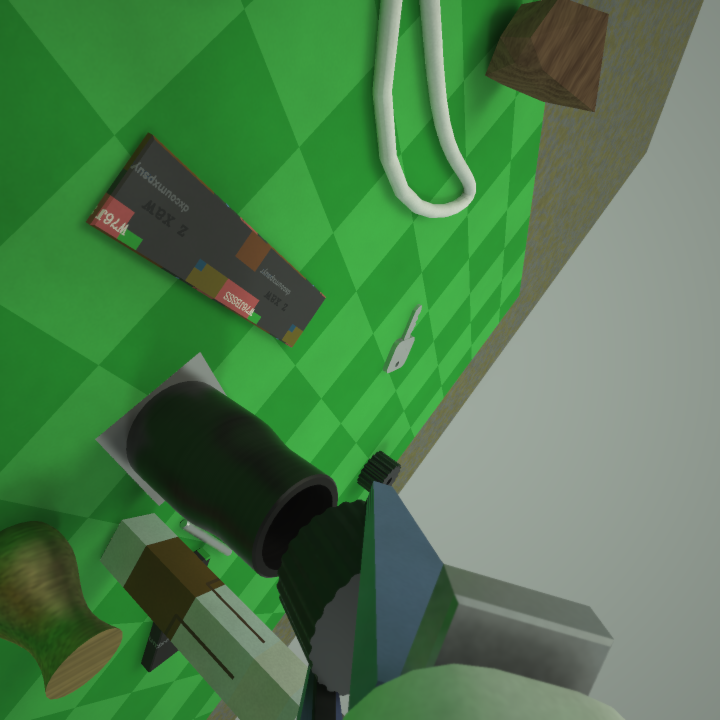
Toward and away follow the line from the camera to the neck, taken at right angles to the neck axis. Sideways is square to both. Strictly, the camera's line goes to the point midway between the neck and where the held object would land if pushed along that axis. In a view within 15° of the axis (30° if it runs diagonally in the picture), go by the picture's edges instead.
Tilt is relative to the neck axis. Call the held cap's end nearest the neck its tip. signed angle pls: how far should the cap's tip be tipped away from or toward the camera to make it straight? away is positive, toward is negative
-22°
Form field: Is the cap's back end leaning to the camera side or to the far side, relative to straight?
The back end leans 22° to the camera side.
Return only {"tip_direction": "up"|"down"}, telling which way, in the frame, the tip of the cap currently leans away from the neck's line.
{"tip_direction": "up"}
